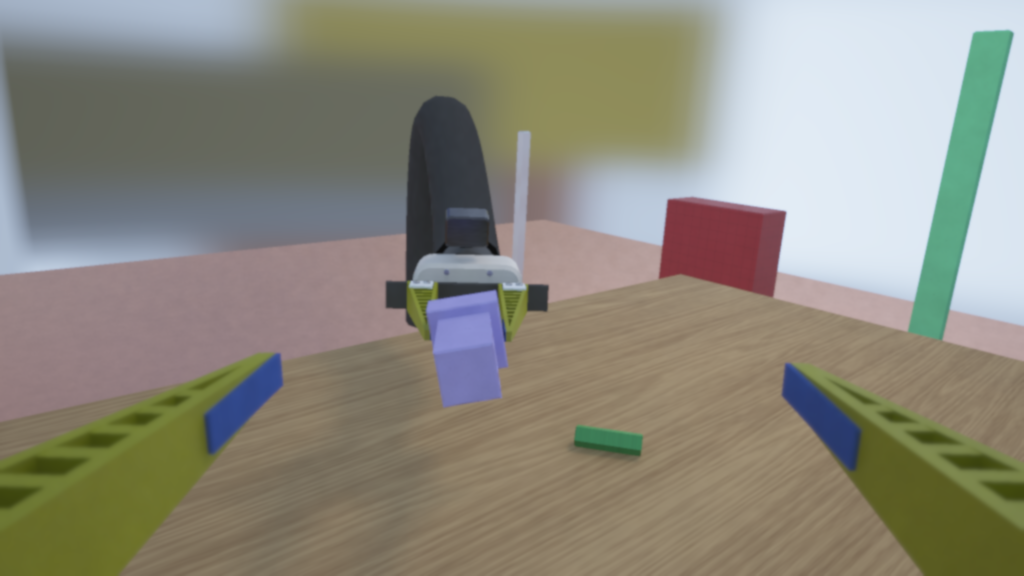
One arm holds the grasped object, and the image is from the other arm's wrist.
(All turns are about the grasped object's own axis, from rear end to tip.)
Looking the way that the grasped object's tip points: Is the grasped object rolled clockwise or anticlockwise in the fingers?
clockwise
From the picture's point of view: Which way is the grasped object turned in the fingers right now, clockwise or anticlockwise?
anticlockwise
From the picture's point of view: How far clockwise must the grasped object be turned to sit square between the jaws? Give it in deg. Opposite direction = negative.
+11
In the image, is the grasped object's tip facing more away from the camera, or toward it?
toward
